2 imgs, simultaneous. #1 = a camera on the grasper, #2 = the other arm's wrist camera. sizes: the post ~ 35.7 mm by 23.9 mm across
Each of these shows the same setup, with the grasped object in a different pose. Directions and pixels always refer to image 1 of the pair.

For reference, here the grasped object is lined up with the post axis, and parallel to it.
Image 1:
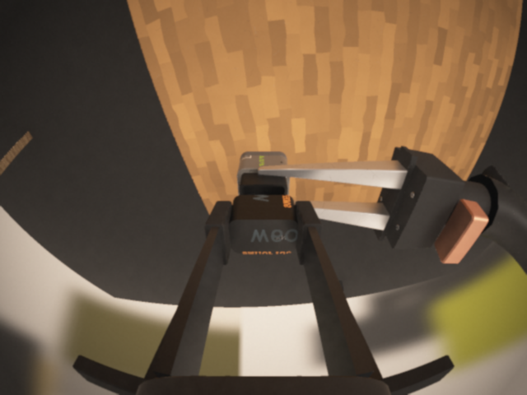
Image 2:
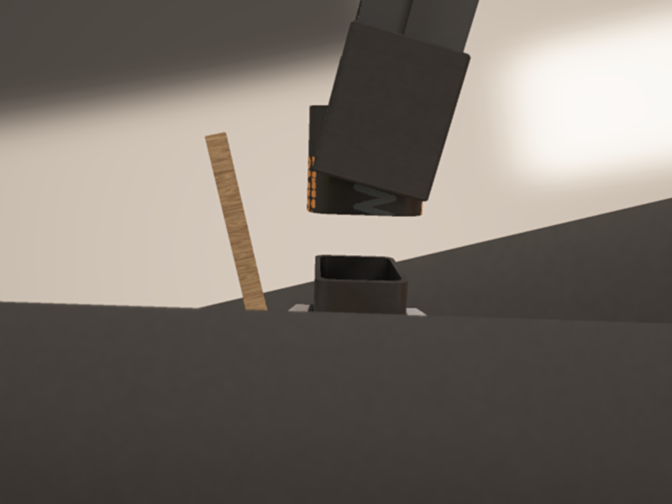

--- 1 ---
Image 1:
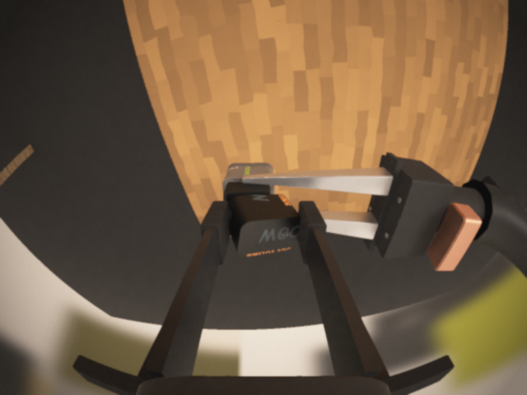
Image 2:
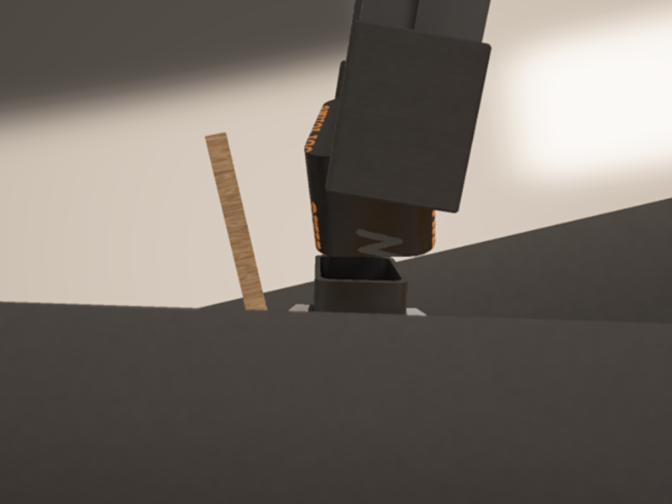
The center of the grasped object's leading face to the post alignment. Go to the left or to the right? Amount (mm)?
Left, 7 mm
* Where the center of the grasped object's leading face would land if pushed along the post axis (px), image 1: [257, 201]

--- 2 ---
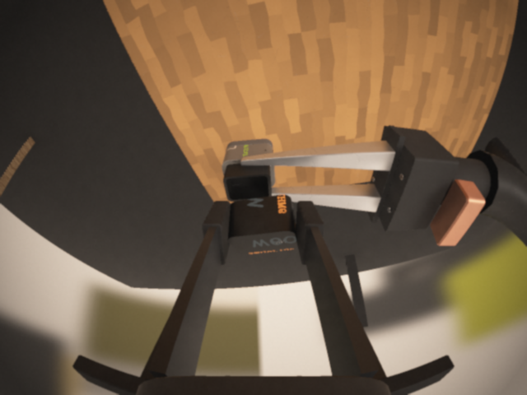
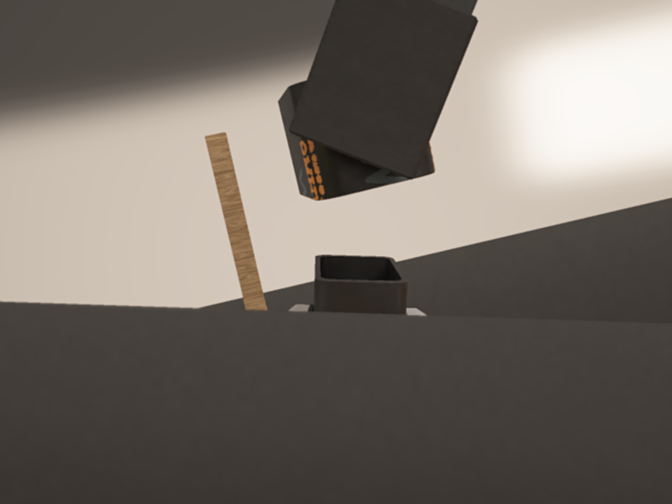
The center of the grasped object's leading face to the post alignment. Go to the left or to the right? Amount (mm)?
Left, 11 mm
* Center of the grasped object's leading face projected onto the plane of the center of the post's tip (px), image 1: [262, 188]

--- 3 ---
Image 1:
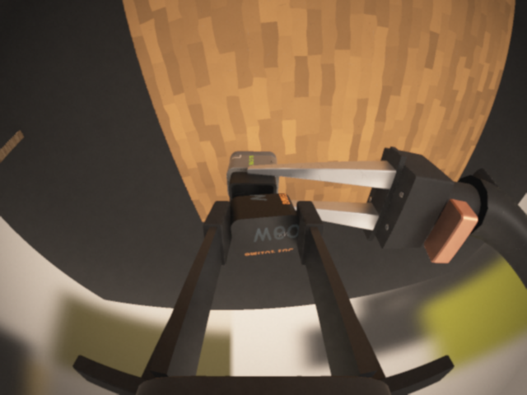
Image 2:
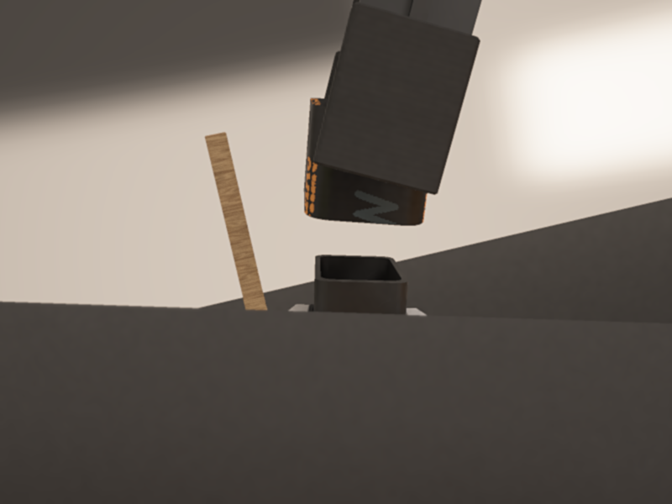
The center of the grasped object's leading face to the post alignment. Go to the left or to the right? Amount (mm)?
Left, 6 mm
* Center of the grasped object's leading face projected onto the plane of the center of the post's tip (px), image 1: [260, 198]
